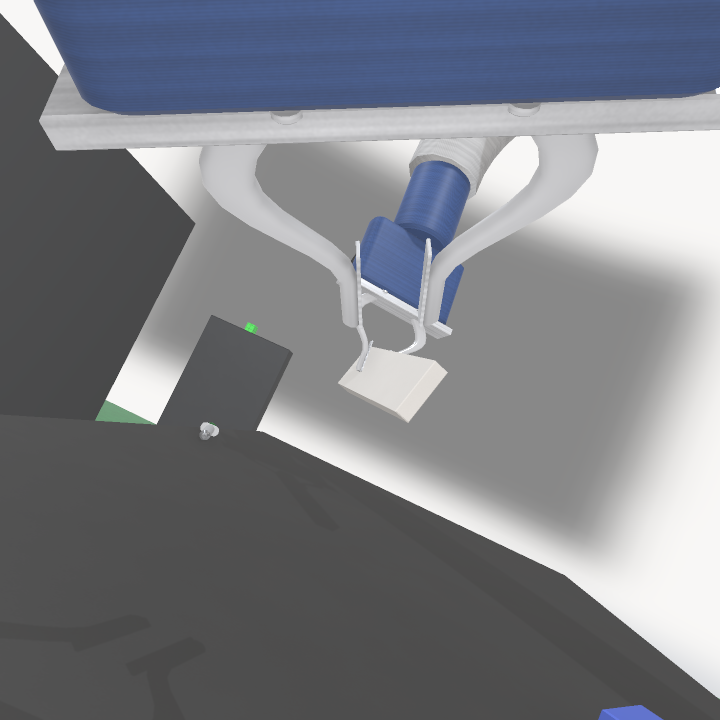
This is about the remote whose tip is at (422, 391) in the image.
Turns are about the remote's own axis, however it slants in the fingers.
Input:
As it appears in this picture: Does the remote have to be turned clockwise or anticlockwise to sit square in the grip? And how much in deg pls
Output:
Anticlockwise, 14°
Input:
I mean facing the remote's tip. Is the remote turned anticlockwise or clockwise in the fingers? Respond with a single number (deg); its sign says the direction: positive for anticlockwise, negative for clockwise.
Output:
-14
